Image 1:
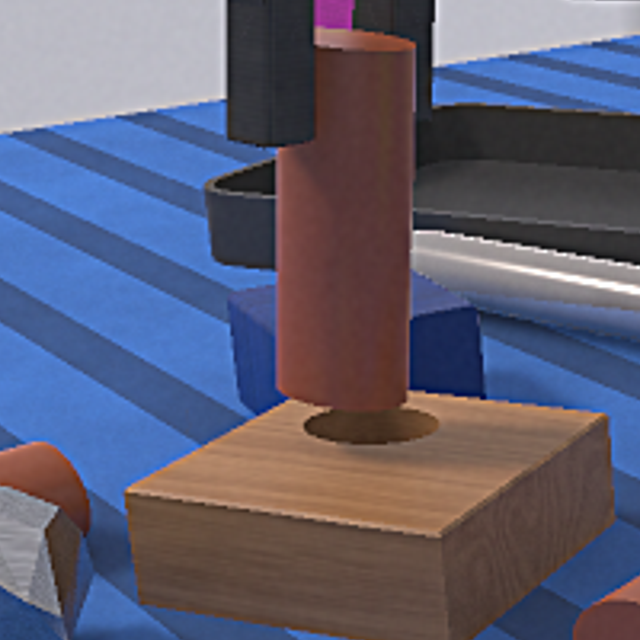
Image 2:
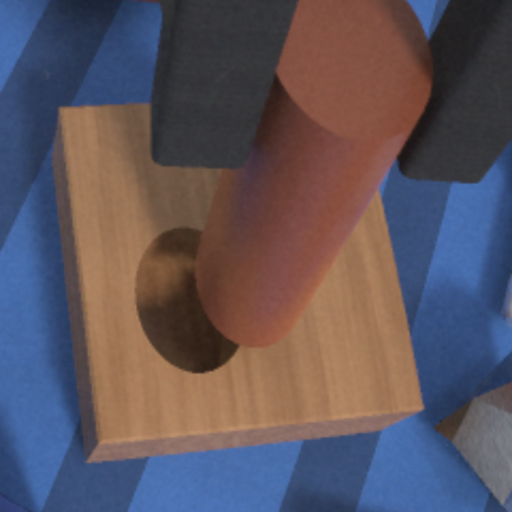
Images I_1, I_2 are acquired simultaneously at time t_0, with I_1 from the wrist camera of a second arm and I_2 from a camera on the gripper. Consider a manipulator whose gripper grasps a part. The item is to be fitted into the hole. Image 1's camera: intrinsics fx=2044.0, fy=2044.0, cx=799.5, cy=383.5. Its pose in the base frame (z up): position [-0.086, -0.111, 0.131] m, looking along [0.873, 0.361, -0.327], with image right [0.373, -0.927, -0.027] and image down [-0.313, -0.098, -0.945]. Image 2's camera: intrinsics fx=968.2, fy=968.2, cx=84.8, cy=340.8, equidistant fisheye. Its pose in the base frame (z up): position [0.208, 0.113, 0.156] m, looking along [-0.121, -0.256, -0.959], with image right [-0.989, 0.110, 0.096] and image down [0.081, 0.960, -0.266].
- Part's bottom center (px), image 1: [342, 390]
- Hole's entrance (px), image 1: [371, 424]
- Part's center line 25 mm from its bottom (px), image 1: [344, 235]
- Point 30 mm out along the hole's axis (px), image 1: [353, 244]
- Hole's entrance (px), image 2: [191, 298]
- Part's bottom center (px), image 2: [251, 275]
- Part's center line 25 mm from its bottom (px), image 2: [287, 191]
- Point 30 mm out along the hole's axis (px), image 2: [240, 223]
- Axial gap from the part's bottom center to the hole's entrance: 8.3 mm
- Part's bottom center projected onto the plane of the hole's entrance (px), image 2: [238, 292]
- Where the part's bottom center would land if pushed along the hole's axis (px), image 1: [347, 440]
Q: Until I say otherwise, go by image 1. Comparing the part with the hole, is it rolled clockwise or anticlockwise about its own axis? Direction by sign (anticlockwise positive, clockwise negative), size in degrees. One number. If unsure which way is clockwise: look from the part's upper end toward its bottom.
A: -8
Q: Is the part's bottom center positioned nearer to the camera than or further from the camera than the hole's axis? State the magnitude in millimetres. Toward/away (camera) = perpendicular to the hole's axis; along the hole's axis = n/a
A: 6.2 mm nearer
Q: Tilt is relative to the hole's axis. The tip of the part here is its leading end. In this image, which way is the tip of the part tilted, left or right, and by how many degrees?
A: Left, 6 degrees
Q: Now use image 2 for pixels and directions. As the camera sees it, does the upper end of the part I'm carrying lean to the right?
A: No
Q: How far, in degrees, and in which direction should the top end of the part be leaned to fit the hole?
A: 4° to the right
